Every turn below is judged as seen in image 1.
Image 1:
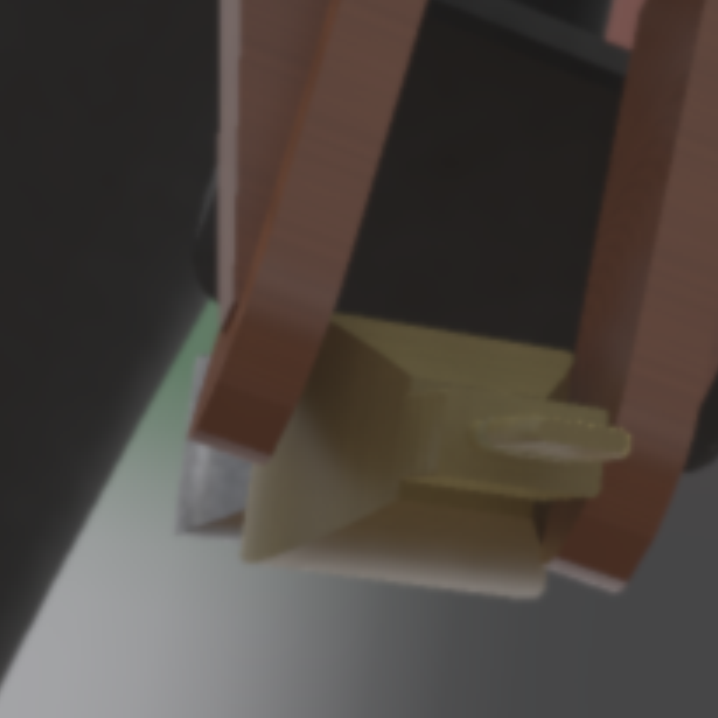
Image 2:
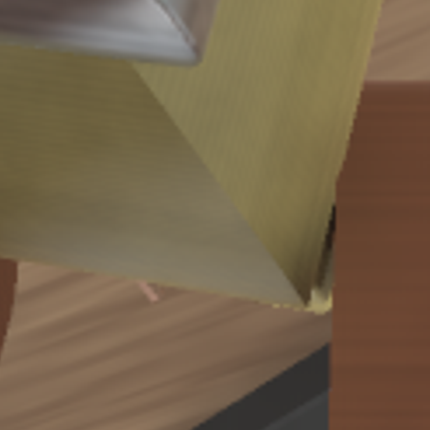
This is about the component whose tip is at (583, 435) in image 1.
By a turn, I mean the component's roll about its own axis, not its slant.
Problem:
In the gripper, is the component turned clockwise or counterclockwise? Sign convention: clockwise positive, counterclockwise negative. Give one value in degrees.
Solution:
-13
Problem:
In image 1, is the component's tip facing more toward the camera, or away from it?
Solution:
Toward
